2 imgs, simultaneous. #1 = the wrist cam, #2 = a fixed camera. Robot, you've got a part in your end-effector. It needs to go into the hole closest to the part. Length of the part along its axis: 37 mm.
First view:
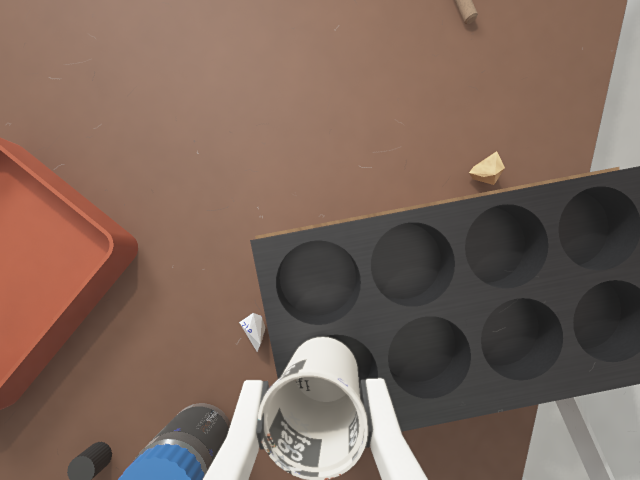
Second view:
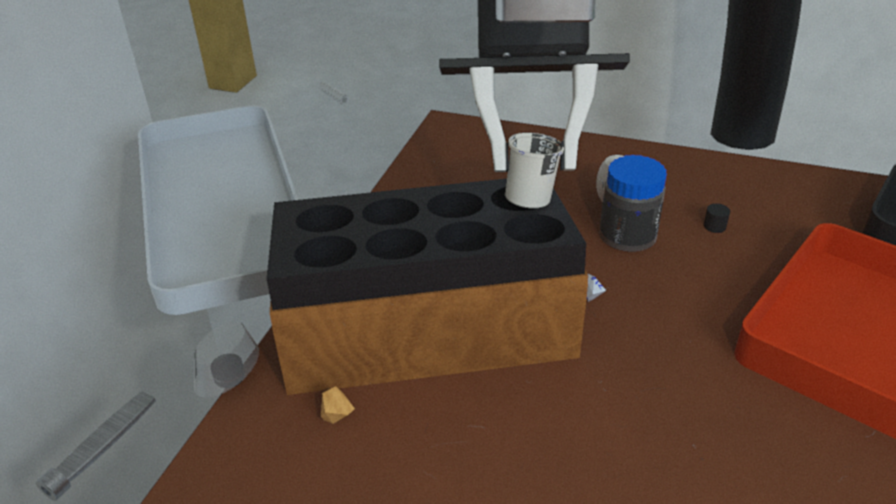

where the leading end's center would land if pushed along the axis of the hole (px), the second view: (527, 200)
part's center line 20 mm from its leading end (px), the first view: (318, 395)

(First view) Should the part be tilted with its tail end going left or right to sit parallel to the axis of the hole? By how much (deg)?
8° right

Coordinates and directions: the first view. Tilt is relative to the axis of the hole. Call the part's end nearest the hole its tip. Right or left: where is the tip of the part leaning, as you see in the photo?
right
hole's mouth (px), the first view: (336, 376)
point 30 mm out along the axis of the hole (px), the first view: (342, 418)
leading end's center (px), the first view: (323, 370)
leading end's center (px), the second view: (527, 197)
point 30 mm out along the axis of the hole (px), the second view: (519, 155)
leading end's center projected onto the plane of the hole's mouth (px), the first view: (323, 367)
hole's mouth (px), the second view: (519, 197)
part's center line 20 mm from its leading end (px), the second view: (532, 169)
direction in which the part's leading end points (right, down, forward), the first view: [0.12, -0.04, 0.99]

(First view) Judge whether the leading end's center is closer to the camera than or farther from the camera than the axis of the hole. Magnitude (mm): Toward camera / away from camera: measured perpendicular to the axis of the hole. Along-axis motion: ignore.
4 mm closer

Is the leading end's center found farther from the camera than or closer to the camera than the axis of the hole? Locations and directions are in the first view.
closer
